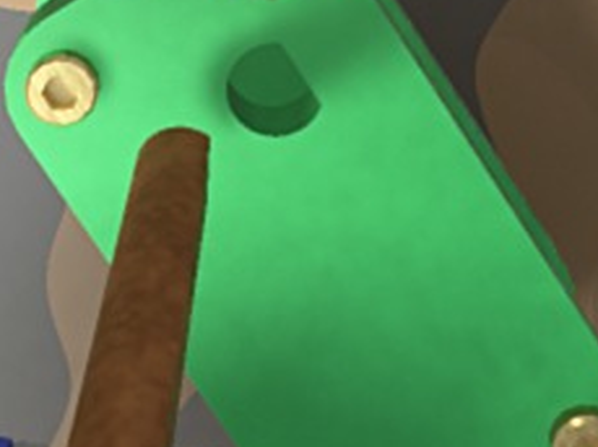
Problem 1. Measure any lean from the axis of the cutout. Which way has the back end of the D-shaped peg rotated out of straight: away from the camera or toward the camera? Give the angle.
Away from the camera, 8°

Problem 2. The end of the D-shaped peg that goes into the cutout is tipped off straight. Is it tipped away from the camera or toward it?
toward

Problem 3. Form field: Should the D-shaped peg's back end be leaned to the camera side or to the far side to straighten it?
The back end should be leaned 8° to the camera side.

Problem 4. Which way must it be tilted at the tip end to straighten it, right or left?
left

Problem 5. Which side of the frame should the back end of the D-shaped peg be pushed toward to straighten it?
Right

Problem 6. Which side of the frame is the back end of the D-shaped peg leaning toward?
Left

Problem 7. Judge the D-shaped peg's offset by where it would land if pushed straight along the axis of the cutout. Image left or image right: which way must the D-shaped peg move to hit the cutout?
Image right

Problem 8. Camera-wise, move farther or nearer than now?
Nearer

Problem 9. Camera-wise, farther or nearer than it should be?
Farther

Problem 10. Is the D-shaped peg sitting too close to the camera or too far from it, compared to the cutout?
Too far

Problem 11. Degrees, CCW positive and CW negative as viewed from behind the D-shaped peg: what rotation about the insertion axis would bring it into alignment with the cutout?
35°

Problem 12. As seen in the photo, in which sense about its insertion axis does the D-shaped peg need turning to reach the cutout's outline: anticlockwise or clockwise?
anticlockwise
